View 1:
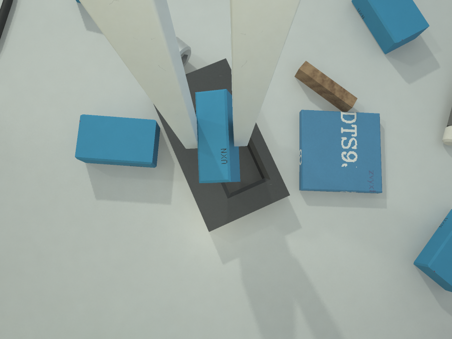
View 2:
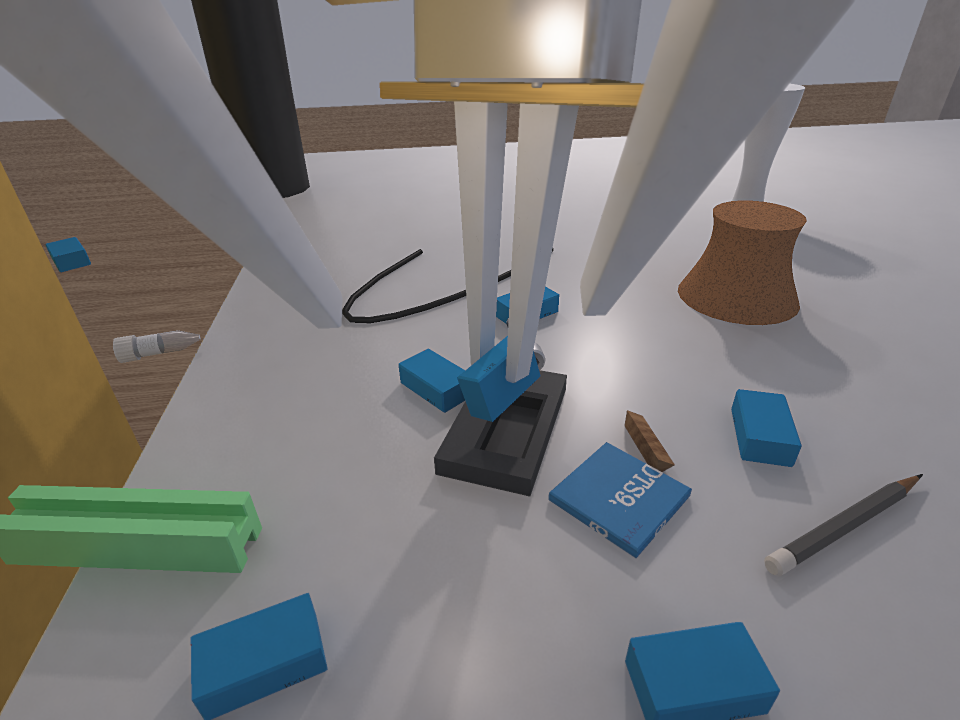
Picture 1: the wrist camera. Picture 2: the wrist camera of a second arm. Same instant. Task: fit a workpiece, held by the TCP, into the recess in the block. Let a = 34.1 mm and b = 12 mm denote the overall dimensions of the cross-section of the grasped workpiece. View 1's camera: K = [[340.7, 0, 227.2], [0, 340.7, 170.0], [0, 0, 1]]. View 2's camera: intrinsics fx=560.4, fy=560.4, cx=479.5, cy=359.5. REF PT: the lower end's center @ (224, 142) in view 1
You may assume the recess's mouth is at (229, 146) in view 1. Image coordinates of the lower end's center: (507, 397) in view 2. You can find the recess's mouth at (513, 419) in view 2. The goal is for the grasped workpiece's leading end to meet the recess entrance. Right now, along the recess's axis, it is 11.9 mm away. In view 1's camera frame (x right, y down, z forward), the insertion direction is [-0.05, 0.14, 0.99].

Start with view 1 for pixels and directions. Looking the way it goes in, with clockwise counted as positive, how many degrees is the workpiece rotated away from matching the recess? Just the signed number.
+22
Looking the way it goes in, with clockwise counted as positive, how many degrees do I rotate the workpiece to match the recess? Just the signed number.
-22
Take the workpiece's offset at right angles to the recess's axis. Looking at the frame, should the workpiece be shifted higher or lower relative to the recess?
Higher
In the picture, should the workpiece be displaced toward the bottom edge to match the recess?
No
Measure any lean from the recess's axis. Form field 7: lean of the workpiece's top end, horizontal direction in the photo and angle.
Left, 15°
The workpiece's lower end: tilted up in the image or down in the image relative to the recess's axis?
Up
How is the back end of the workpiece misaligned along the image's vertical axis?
Tilted down
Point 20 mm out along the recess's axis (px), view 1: (232, 135)
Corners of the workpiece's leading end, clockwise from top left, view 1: (211, 105), (235, 103), (238, 179), (214, 181)
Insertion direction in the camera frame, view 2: [0.02, 0.83, 0.56]
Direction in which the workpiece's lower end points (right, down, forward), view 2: [0.29, 0.84, 0.45]
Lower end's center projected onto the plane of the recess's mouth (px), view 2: (507, 418)
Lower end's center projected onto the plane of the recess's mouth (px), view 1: (223, 148)
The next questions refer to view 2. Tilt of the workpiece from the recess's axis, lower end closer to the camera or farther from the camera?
Closer
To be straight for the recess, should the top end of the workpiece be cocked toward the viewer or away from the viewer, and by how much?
Toward the viewer, 5°
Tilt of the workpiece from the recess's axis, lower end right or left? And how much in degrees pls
Right, 16 degrees
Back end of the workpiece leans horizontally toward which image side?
Left
